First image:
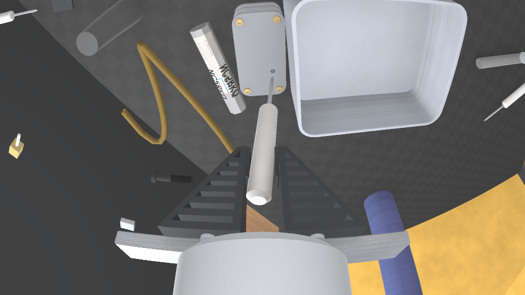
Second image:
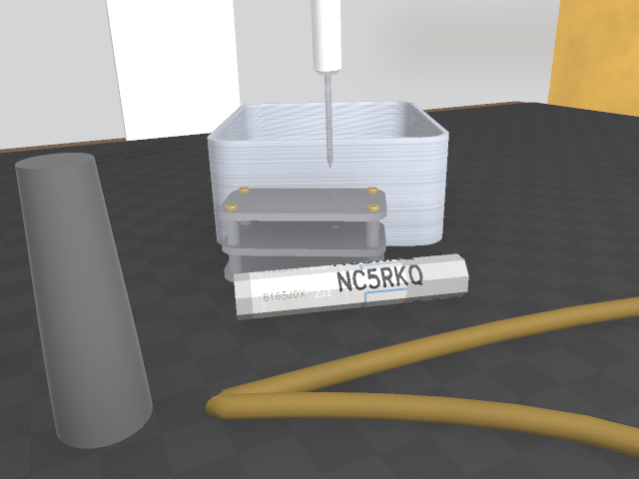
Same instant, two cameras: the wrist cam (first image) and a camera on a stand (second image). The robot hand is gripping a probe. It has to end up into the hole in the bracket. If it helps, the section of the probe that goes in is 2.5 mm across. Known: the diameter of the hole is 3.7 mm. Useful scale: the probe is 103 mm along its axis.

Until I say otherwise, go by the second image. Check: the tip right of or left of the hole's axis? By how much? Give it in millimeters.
Left, 2.0 mm
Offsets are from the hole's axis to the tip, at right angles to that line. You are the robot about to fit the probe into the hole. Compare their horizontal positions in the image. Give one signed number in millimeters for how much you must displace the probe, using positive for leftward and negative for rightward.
-2.0 mm
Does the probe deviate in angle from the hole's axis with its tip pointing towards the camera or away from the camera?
Away
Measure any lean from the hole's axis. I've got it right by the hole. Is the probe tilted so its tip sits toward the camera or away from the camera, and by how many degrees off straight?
Tip away from the camera, 7°
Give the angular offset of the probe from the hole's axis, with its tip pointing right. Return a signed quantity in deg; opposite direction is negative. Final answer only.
1
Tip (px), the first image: [272, 76]
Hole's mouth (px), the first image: [272, 71]
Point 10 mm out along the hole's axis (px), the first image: [273, 77]
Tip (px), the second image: [330, 168]
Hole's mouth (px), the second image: [335, 194]
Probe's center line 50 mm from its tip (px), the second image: [326, 43]
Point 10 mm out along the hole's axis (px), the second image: [335, 171]
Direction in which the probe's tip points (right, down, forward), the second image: [0.04, 0.89, 0.46]
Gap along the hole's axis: 11.9 mm
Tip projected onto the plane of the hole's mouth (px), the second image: [330, 195]
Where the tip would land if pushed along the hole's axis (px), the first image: [271, 68]
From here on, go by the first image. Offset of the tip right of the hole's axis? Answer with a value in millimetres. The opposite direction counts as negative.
-0.9
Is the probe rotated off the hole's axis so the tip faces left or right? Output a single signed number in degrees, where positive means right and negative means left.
7
